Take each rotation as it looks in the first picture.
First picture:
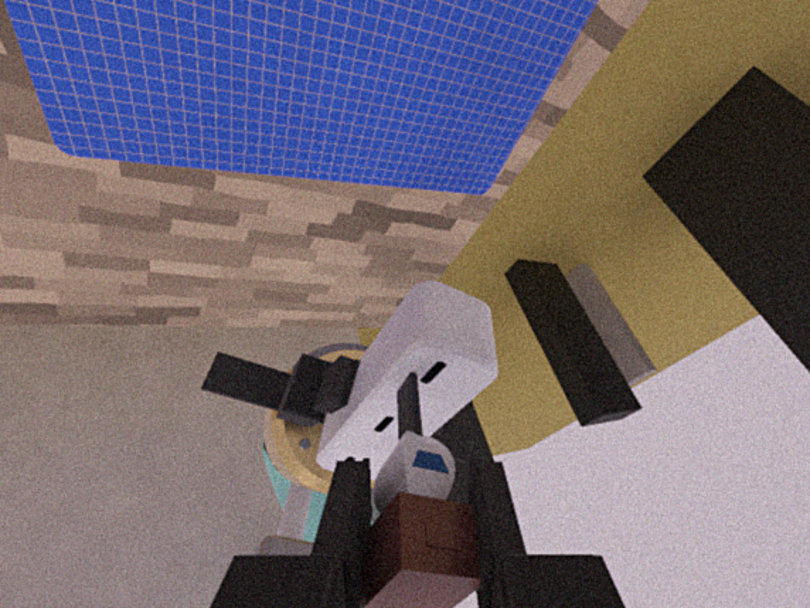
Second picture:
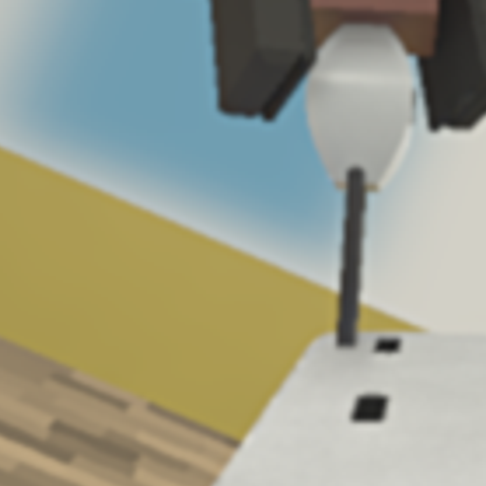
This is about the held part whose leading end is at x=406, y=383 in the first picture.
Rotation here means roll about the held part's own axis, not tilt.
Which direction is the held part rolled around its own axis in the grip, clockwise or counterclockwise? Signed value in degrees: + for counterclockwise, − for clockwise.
-26
